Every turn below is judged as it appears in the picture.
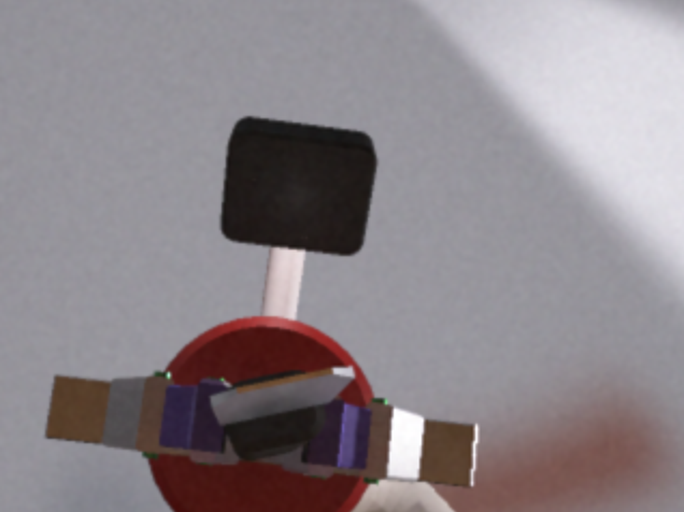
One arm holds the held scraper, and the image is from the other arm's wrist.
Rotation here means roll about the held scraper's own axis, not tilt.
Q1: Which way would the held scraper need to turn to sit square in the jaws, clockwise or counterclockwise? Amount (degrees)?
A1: Clockwise, 19°
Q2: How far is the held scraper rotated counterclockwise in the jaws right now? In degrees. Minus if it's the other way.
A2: 19
